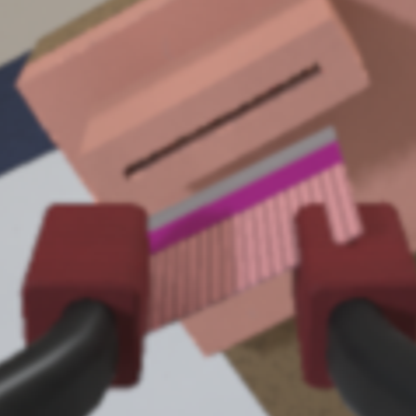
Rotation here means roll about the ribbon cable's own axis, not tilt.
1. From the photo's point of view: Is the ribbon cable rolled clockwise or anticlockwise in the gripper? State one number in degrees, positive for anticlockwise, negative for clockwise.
29

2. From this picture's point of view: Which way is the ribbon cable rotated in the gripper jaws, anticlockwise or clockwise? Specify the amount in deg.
29° anticlockwise

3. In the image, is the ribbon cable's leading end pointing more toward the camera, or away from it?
Away
